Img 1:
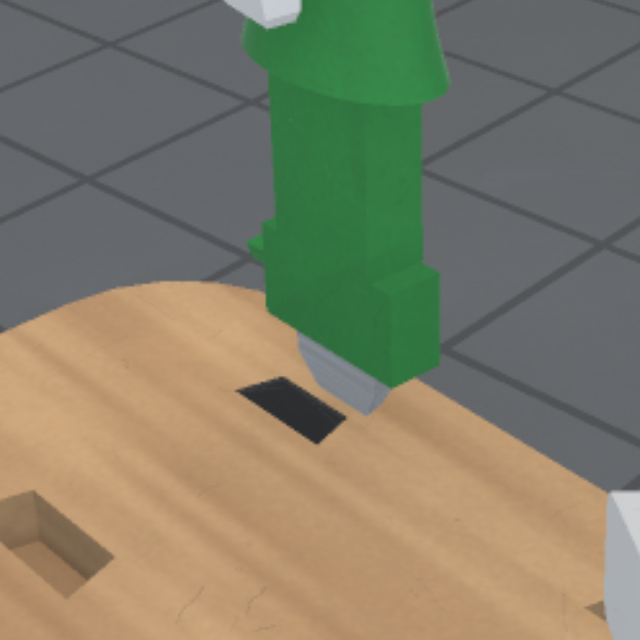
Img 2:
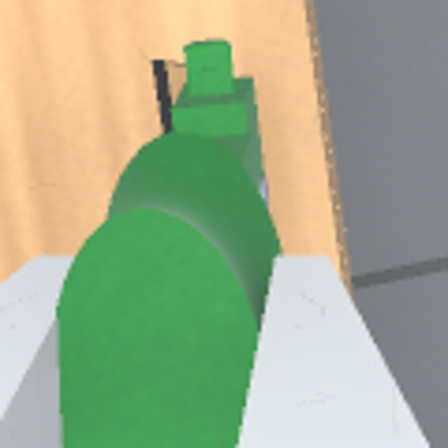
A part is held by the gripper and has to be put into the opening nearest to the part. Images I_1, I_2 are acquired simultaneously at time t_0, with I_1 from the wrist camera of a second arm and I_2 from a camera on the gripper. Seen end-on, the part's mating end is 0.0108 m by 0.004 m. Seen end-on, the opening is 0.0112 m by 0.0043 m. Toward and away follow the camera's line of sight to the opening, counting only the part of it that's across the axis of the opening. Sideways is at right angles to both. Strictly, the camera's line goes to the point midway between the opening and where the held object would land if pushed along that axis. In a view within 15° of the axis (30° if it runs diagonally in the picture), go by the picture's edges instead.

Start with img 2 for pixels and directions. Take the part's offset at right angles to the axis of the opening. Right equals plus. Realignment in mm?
-5.2 mm

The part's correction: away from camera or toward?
Toward the camera.
